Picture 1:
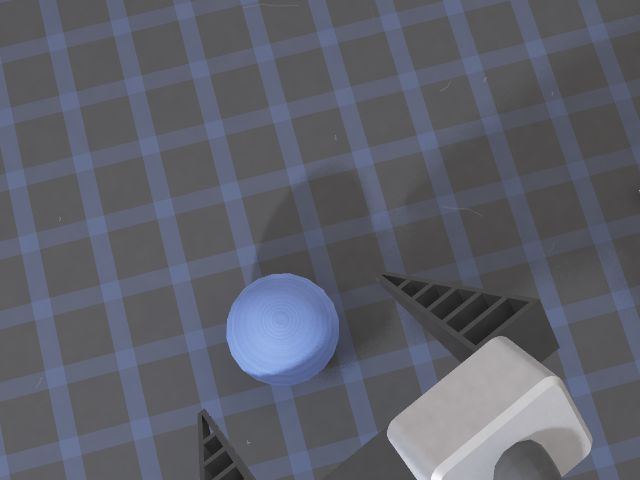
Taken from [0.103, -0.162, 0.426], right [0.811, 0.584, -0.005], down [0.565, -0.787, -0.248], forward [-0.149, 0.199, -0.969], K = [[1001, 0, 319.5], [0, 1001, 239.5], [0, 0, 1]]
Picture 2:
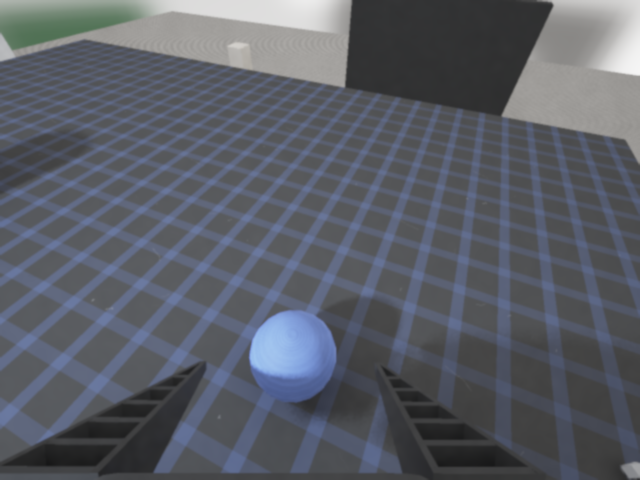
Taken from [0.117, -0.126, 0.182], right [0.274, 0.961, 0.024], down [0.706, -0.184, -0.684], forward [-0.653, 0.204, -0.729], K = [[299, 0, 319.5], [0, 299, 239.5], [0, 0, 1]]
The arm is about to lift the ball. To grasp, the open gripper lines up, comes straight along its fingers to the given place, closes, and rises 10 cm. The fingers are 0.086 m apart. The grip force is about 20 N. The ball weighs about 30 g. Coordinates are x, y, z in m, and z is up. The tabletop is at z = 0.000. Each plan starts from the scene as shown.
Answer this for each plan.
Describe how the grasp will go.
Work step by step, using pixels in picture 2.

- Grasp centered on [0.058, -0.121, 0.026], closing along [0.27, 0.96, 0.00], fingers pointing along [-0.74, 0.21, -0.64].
Open fingertips: [206, 365] and [374, 366]
Their height above the table: 0.026 m
Way in: clear.
The fingers overlap it by 0.015 m from their tips.
Width at the pads: 0.041 m
Once gripped, the pads press on it about 20° from head-on.
Weight: about 30 g
Center of mass: [293, 353]
The pads can hold that.
Answer: It's held firmly, and lifts cleanly.

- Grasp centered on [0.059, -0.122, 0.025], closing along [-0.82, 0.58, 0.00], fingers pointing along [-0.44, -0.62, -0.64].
Open fingertips: [248, 466] and [317, 299]
Their height above the table: 0.025 m
Way in: clear.
The fingers overlap it by 0.020 m from their tips.
Width at the pads: 0.045 m
Once gripped, the pads press on it about 10° from head-on.
Weight: about 30 g
Center of mass: [293, 353]
The pads can hold that.
Answer: It's held firmly, and lifts cleanly.

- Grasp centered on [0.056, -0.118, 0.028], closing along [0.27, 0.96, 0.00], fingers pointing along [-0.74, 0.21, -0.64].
Open fingertips: [211, 356] and [378, 358]
Their height above the table: 0.028 m
Way in: clear.
The fingers overlap it by 0.016 m from their tips.
Width at the pads: 0.042 m
Once gripped, the pads press on it about 20° from head-on.
Weight: about 30 g
Center of mass: [293, 353]
The pads can hold that.
Answer: It's held firmly, and lifts cleanly.
